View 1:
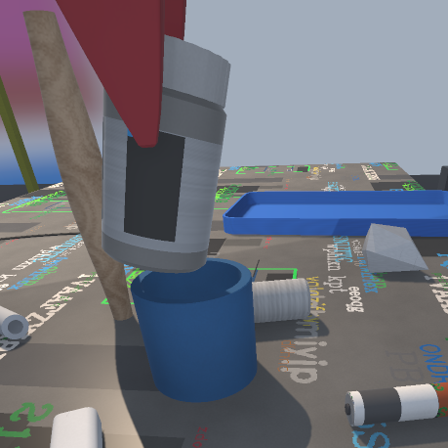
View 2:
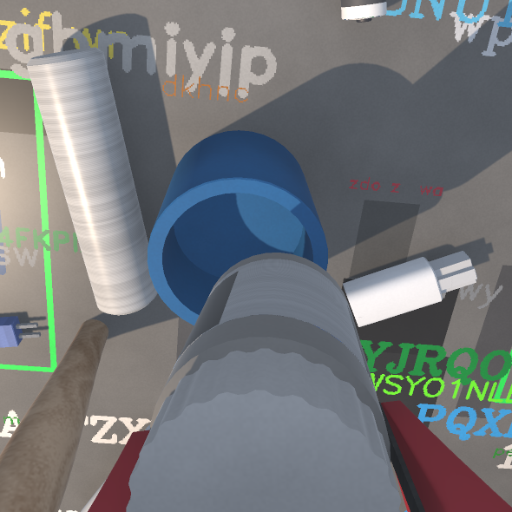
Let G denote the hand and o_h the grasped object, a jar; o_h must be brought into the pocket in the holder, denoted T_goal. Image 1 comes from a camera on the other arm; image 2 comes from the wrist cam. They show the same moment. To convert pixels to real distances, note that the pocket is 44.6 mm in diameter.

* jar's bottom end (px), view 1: (155, 257)
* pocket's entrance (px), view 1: (191, 277)
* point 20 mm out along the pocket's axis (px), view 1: (184, 232)
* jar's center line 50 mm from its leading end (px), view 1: (166, 112)
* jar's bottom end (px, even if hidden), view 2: (277, 321)
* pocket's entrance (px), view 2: (237, 262)
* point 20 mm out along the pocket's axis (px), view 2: (237, 303)
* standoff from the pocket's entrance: 13.3 mm
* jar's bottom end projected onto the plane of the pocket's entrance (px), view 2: (274, 293)
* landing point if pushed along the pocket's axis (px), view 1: (161, 288)

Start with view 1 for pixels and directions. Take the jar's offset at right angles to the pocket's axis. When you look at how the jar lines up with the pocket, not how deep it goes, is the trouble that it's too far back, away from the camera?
No

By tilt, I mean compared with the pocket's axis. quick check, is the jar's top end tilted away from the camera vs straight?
yes

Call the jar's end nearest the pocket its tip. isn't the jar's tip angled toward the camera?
yes

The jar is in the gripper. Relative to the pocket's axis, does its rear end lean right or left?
right
